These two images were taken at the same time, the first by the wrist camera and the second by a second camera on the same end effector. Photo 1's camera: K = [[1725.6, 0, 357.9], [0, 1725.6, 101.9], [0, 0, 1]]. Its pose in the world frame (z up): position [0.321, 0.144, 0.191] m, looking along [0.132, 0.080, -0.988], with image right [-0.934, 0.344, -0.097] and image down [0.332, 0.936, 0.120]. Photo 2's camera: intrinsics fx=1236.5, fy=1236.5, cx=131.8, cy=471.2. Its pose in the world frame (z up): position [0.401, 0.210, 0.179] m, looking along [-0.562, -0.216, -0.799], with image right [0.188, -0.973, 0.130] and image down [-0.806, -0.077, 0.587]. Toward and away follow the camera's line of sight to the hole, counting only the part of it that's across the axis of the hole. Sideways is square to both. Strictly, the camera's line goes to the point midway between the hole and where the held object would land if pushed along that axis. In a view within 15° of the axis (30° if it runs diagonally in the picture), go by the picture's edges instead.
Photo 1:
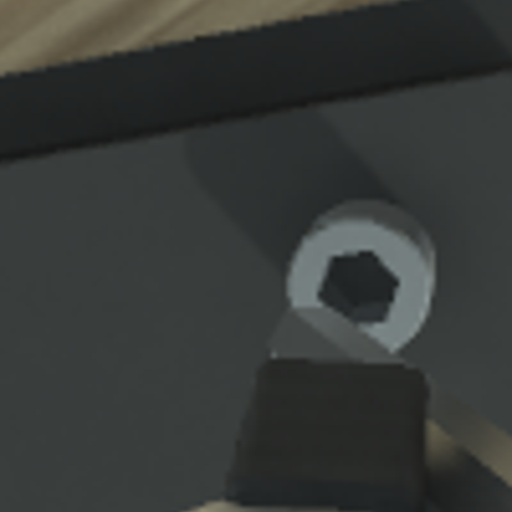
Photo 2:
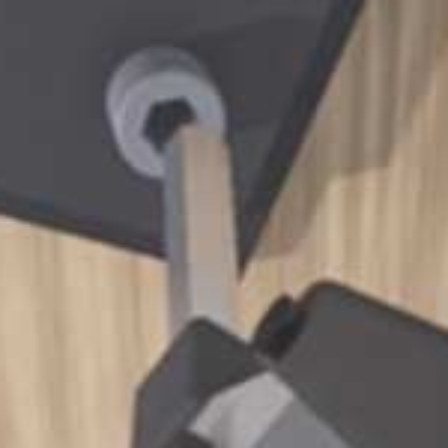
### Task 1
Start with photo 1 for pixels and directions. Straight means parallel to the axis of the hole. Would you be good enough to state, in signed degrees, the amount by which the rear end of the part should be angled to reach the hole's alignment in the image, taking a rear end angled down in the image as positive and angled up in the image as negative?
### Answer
+4°

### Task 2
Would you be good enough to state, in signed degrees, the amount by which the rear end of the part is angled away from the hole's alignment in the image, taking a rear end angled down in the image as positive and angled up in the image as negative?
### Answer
-4°

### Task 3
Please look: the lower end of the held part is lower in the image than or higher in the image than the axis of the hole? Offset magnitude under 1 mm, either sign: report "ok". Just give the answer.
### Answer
Lower

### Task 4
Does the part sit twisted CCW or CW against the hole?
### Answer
It sits twisted 13° CW.

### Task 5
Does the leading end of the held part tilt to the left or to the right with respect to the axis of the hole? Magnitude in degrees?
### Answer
Left, 20°

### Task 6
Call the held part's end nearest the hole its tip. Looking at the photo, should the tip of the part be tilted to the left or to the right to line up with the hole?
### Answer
To the right.
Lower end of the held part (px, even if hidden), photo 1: (307, 342)
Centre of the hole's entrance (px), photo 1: (357, 289)
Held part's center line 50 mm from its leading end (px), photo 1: (484, 494)
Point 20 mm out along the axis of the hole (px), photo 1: (335, 342)
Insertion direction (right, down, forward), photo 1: [0.10, -0.12, 0.99]
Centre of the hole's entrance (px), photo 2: (171, 126)
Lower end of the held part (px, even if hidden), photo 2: (195, 146)
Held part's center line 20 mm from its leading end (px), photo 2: (202, 271)
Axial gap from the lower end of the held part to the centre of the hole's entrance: 0.0151 m
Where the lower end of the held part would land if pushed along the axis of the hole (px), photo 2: (175, 101)
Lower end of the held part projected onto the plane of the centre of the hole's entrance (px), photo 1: (326, 302)

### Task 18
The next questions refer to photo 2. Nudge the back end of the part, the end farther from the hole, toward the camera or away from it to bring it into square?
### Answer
Toward the camera

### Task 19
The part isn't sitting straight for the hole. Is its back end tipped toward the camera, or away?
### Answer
Away
